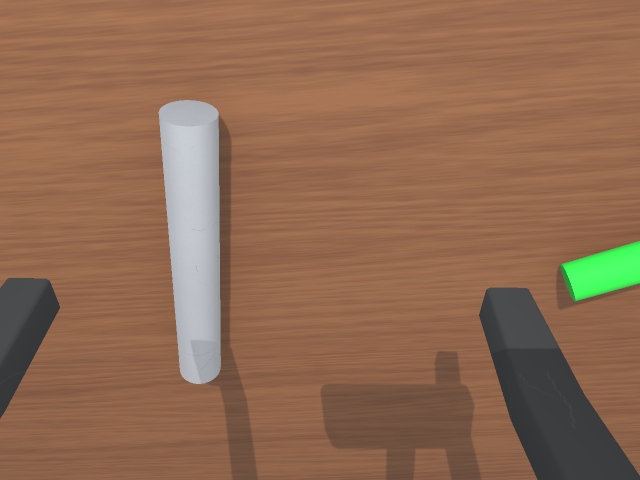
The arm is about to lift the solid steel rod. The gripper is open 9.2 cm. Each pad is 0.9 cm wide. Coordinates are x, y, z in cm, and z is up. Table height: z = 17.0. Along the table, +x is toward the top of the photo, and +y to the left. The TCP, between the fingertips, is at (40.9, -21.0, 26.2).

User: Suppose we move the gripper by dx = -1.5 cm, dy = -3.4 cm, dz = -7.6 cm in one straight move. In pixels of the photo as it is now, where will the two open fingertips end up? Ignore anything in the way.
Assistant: (255, 171) and (525, 177)

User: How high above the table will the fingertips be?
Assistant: 1.6 cm

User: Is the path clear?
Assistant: Yes.

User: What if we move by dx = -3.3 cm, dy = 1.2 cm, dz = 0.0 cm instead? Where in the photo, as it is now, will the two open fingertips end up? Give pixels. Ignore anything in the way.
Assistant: (49, 388) and (412, 394)

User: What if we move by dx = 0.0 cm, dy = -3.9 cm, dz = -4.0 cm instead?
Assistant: (255, 191) and (591, 198)

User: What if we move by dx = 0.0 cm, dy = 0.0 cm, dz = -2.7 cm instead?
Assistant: (96, 219) and (458, 227)

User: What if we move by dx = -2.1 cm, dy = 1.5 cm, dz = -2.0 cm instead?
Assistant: (53, 298) and (395, 305)

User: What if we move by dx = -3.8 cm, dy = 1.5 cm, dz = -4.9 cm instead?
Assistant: (102, 273) and (382, 278)
